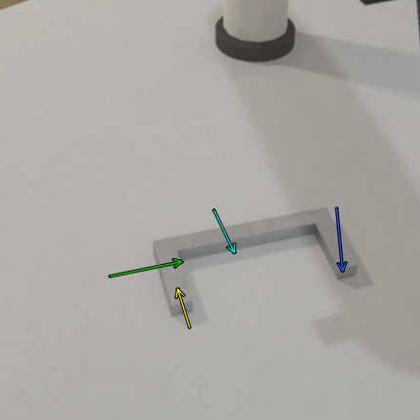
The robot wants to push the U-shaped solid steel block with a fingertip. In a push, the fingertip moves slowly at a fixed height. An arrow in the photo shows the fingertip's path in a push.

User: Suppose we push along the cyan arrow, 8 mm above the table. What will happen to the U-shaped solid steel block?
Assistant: It slides, and turns counterclockwise by about 15° (seen from above).
